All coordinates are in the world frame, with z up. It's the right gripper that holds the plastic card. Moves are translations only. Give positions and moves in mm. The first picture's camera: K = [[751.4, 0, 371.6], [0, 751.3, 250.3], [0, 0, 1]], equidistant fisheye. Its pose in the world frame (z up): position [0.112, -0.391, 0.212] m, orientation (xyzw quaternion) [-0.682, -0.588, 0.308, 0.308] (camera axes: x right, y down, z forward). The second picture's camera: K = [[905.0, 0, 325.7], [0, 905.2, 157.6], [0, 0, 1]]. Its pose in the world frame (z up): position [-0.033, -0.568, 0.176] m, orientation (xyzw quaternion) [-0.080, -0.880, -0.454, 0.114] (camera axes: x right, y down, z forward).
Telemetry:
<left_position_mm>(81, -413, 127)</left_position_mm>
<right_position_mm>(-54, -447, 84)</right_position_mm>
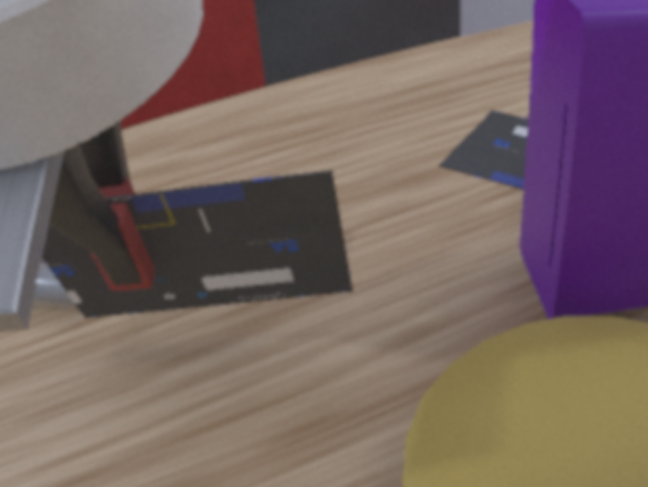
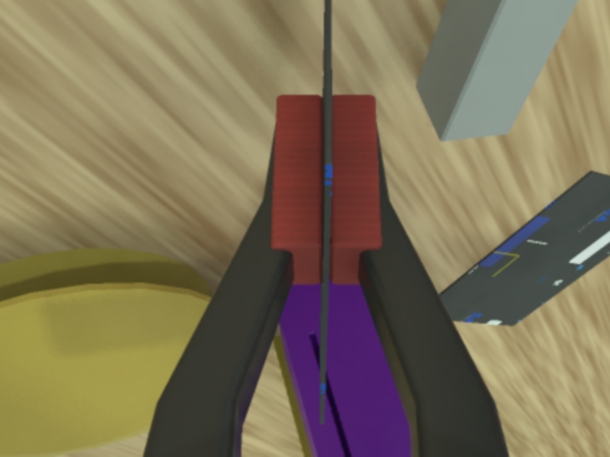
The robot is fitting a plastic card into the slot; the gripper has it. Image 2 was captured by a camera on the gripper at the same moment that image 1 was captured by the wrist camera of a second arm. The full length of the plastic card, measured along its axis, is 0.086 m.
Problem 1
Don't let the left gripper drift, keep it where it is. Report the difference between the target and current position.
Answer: (0, 0, 0)

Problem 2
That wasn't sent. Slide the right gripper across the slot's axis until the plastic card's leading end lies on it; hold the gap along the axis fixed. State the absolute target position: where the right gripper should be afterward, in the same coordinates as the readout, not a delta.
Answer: (-54, -447, 90)
